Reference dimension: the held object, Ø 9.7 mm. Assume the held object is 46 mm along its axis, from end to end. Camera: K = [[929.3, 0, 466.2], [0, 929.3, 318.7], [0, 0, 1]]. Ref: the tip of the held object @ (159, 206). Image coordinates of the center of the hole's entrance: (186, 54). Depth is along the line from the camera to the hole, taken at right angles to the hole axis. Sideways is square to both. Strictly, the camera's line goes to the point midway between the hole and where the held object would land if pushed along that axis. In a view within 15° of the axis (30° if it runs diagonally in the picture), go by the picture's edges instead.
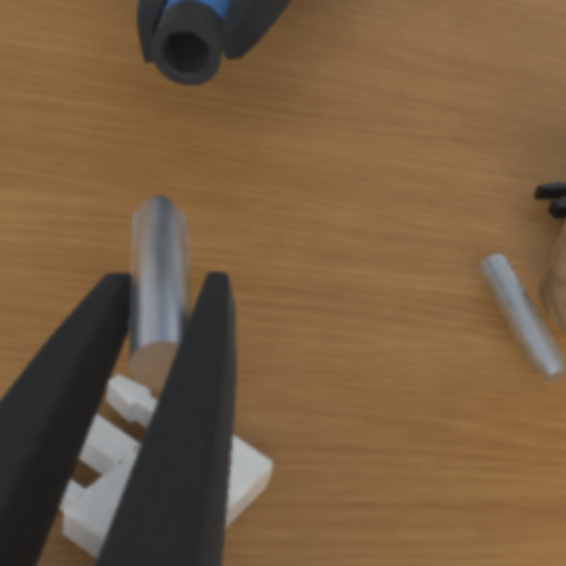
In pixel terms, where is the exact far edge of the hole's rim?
(180, 73)
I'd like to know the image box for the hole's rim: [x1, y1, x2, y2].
[163, 33, 208, 75]
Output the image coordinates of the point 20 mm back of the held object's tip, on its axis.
(160, 267)
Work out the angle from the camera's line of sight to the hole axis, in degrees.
26
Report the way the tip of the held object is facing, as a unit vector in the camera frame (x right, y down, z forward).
[-0.26, -0.61, 0.75]
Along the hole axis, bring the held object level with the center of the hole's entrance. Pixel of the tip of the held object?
(195, 85)
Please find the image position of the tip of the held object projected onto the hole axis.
(146, 171)
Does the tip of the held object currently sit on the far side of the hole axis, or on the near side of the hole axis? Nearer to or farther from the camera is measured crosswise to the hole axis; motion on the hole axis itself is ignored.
Far side
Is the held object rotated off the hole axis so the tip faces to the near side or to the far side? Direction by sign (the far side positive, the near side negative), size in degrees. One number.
4
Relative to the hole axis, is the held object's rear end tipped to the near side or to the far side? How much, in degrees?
4° to the near side
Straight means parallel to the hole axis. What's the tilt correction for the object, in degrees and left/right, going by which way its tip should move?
9° right
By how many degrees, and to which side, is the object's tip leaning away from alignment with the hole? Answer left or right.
9 degrees, left
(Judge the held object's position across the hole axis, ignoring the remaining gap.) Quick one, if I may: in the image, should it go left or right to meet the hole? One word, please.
left
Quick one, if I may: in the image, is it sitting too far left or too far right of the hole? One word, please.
right
